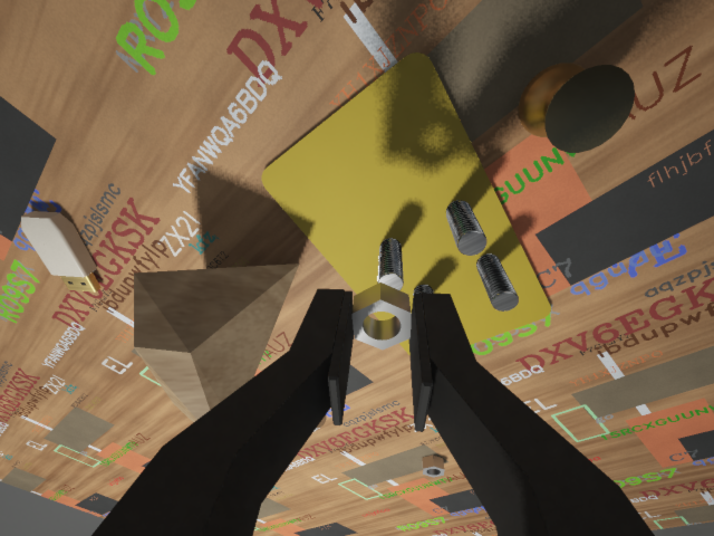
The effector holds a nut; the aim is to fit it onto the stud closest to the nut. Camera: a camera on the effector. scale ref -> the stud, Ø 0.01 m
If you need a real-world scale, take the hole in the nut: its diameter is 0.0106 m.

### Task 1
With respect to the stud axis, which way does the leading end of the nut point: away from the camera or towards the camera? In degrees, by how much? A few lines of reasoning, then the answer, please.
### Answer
Leading end at [381, 306]
10 mm back along its center line: [381, 330]
If it were straight, that would be at [380, 331]
The difference has a component of 1.1 px towards the camera
At about 2.61 px/mm, that's 1.1 / 2.61 = 0.4 mm
Its tail end leans asin(0.4 / 10) = 2° that way, so its leading end points away from the camera
Answer: 2° away
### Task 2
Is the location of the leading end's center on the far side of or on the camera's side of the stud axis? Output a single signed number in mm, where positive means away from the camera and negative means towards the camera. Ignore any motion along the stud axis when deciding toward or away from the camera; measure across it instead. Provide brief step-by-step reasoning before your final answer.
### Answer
Leading end at [381, 306], stud at [390, 284]
Gap along the axis ≈ 23.3 mm
Pushed straight on, it lands at [383, 264]
Its miss has a component of 19.8 px towards the camera
Scale that way ≈ 2.21 px/mm
Offset = 19.8 / 2.21 = 9.0 mm
Answer: -9.0
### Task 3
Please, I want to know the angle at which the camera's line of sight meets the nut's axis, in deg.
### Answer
39
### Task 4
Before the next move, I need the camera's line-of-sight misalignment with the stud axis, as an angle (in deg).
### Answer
37
